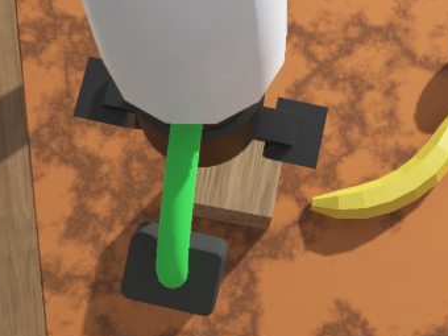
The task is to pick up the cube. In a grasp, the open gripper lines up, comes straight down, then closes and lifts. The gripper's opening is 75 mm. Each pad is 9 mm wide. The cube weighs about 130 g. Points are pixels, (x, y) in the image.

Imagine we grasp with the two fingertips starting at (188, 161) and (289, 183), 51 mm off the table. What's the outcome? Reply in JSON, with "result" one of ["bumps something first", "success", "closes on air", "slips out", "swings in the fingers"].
{"result": "success"}
